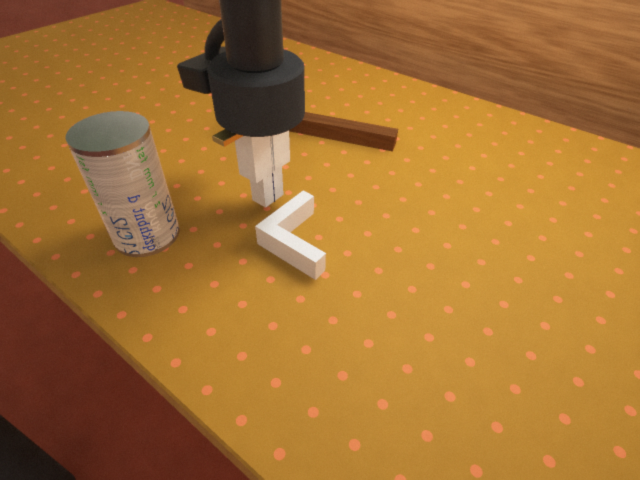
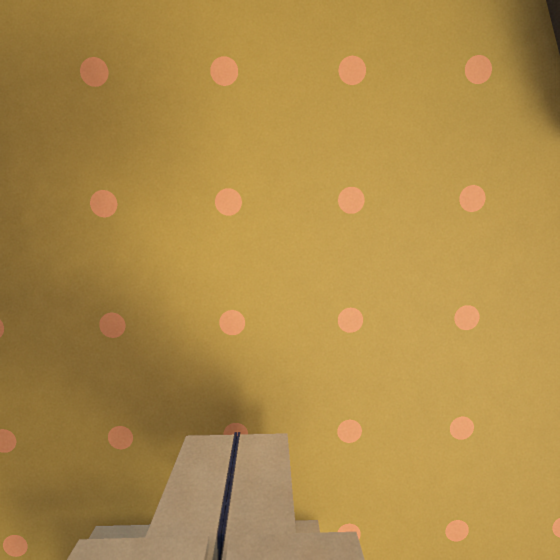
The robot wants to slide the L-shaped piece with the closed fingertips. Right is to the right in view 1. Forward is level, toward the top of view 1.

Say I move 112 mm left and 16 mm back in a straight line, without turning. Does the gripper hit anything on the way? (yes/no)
yes
